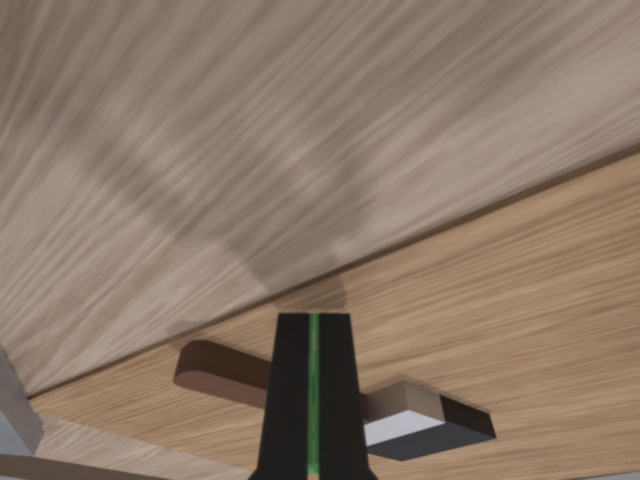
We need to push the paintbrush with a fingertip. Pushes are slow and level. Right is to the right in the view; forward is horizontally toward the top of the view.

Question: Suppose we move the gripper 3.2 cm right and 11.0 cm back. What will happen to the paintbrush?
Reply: It slides along with almost no turn.

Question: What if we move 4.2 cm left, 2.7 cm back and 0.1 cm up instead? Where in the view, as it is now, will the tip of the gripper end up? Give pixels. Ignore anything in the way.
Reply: (202, 361)
